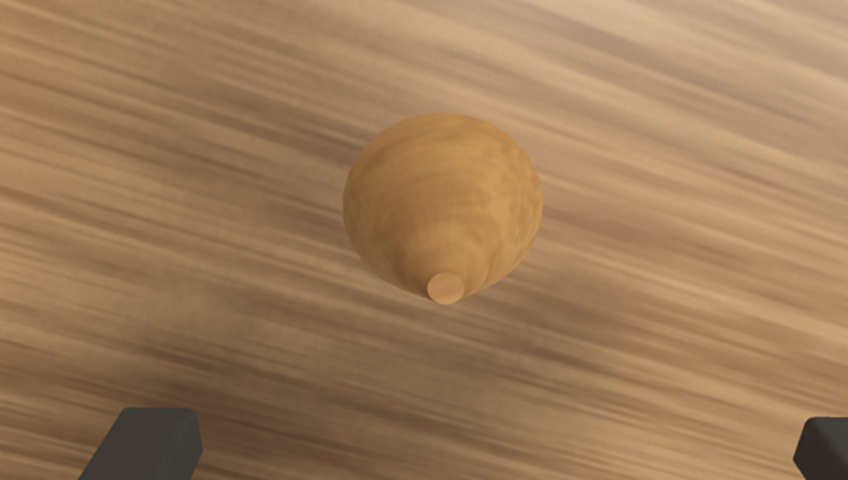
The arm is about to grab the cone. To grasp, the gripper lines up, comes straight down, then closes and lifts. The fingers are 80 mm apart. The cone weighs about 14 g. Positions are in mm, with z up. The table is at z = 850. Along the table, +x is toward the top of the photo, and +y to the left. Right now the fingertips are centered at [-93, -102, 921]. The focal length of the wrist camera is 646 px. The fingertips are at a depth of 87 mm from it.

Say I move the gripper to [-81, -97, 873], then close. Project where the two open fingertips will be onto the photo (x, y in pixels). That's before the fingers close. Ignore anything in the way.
[245, 209] and [658, 214]

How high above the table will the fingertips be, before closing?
23 mm

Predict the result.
It slips out as the fingers close.
